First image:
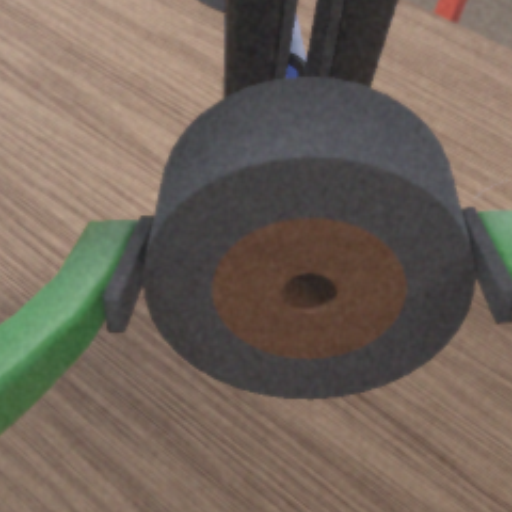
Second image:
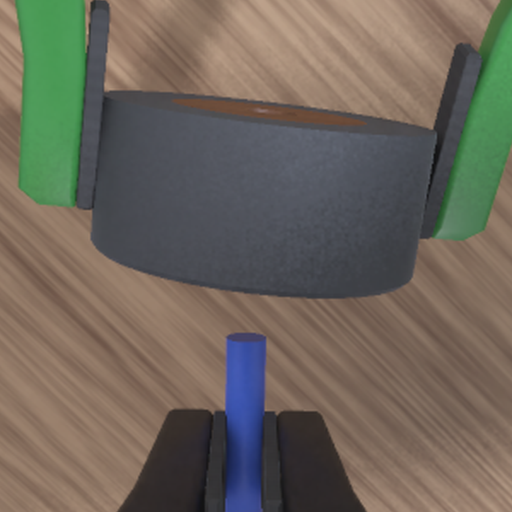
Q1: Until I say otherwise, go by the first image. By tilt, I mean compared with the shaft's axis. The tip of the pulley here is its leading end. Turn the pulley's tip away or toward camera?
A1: toward
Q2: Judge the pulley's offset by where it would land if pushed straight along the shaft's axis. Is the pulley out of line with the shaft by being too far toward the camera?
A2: Yes
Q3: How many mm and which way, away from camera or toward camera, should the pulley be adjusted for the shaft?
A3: 2.7 mm away from the camera.
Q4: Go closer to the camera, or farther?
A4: Farther.
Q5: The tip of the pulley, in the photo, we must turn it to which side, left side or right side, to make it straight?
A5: left
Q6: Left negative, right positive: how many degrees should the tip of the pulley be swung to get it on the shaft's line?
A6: -5°
